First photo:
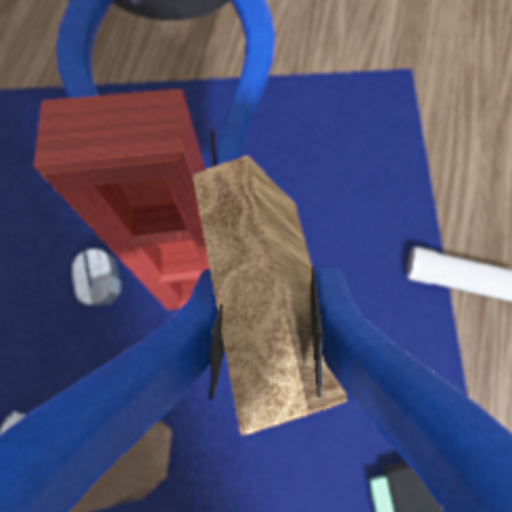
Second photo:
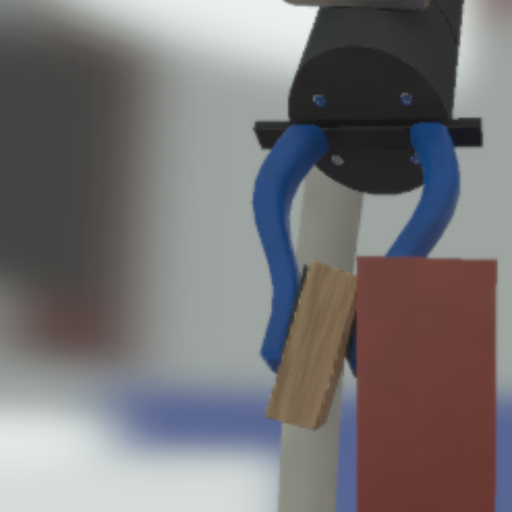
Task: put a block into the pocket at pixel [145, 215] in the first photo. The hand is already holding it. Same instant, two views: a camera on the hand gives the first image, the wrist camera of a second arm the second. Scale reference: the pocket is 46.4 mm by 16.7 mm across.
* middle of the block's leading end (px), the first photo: [249, 190]
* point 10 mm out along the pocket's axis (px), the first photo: [144, 251]
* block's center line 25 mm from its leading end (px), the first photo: [272, 286]
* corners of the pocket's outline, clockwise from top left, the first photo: [90, 189], [161, 181], [187, 235], [132, 242]
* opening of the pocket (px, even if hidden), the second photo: [425, 410]
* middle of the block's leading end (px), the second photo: [313, 345]
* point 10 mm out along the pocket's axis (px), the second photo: [426, 410]
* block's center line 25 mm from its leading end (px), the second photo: [319, 353]
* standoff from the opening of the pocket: 2.4 mm
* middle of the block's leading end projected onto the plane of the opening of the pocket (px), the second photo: [311, 344]
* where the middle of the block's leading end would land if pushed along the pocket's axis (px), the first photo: [249, 181]

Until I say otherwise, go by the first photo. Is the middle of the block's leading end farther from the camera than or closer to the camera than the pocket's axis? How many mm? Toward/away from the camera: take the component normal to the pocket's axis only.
20.2 mm closer

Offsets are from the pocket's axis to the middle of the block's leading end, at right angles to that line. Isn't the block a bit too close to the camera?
Yes

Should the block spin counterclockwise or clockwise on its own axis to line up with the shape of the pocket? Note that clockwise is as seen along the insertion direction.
clockwise

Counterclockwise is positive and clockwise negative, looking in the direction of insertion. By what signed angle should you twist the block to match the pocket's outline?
-16°

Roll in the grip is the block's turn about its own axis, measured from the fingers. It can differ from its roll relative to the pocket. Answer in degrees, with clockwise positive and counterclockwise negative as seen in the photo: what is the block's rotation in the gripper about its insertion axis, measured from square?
-16°

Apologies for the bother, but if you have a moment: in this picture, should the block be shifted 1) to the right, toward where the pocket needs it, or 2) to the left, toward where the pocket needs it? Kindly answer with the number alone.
2
